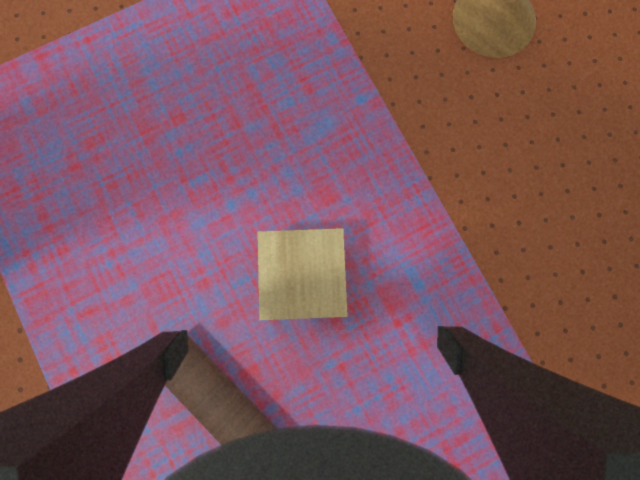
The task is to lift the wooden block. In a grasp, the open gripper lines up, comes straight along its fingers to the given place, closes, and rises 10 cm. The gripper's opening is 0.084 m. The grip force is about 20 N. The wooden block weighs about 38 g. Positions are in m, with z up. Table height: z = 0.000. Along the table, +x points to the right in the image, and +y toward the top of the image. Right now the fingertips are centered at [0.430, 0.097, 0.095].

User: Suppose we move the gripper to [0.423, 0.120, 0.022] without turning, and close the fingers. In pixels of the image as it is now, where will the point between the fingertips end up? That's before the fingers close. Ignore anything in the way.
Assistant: [299, 283]

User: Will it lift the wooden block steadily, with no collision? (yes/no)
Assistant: yes

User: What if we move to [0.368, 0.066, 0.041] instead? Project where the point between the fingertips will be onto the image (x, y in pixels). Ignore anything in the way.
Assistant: [170, 404]

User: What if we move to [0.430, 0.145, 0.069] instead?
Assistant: [313, 214]

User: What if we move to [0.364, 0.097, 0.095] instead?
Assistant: [115, 338]

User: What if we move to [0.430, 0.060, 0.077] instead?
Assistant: [312, 442]

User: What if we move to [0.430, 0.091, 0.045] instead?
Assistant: [313, 347]

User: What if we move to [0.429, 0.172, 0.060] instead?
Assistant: [310, 159]

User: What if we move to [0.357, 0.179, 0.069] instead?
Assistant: [138, 134]

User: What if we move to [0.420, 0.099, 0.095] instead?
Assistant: [284, 331]
